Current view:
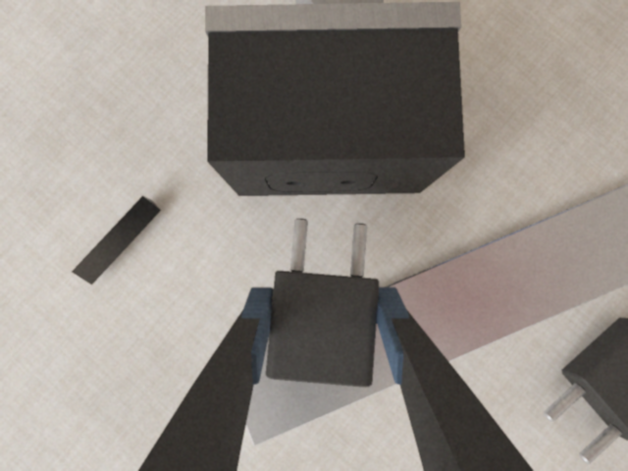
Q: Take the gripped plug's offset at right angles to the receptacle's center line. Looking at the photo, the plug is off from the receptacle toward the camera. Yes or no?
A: Yes

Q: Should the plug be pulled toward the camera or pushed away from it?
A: pushed

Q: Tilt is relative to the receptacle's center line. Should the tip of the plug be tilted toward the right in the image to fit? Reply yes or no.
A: no

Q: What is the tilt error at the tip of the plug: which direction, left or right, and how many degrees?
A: Right, 5.8°

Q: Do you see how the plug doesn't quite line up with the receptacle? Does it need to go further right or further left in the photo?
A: It needs to go further left.

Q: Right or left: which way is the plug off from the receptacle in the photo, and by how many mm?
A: Right, 3 mm

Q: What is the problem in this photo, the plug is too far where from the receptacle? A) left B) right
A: B
